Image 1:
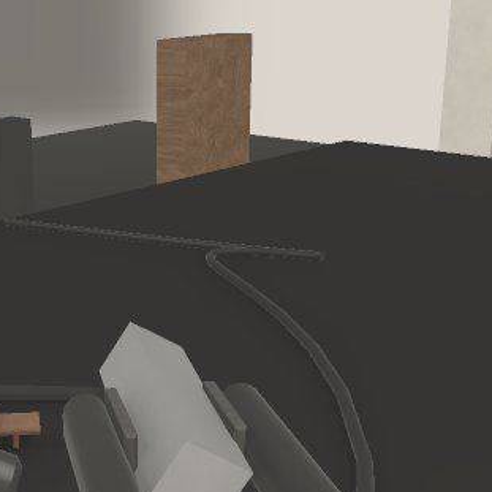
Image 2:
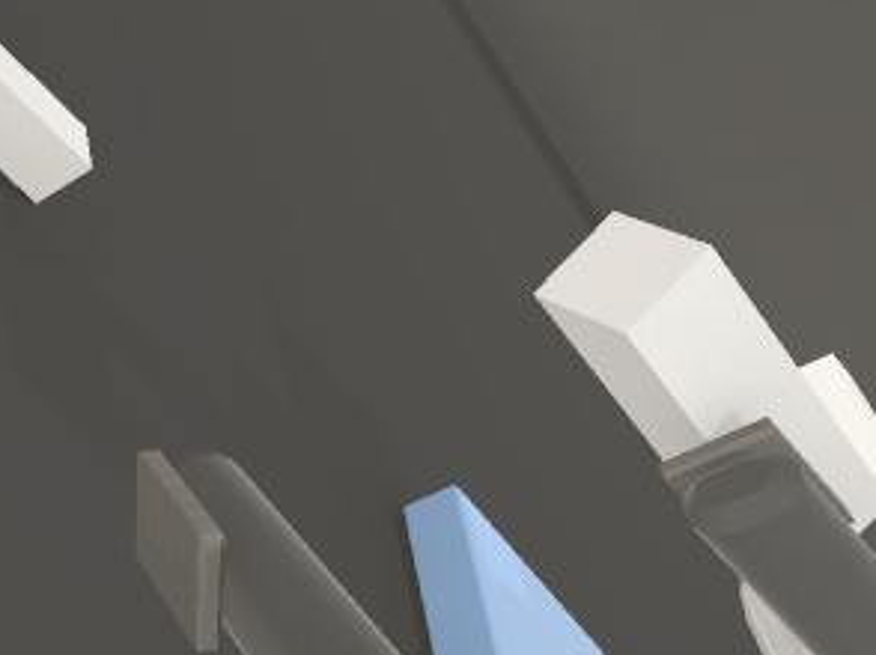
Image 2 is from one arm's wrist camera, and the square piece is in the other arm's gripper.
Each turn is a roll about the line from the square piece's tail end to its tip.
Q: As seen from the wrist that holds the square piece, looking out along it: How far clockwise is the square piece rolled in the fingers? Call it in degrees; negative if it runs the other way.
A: 31
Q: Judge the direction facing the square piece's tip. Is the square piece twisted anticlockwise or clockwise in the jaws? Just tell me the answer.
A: anticlockwise
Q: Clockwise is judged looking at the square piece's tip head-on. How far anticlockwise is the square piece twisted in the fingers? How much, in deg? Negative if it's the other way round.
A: 31
